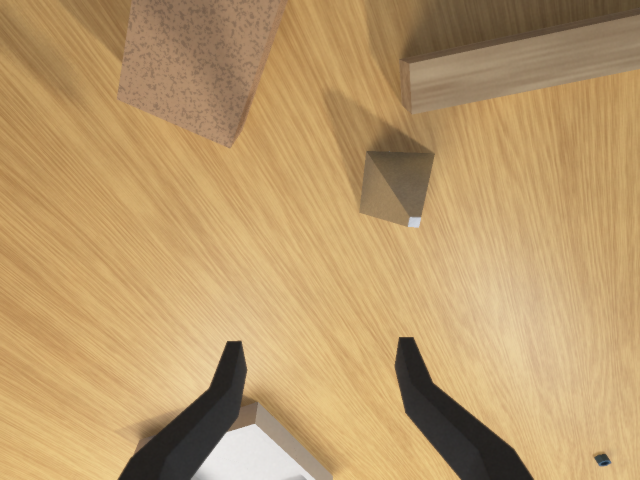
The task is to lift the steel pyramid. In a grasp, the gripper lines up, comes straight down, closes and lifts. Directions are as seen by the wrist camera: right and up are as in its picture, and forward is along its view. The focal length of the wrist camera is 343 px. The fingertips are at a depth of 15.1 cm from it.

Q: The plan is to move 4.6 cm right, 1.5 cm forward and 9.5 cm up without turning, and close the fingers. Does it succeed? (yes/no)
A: no
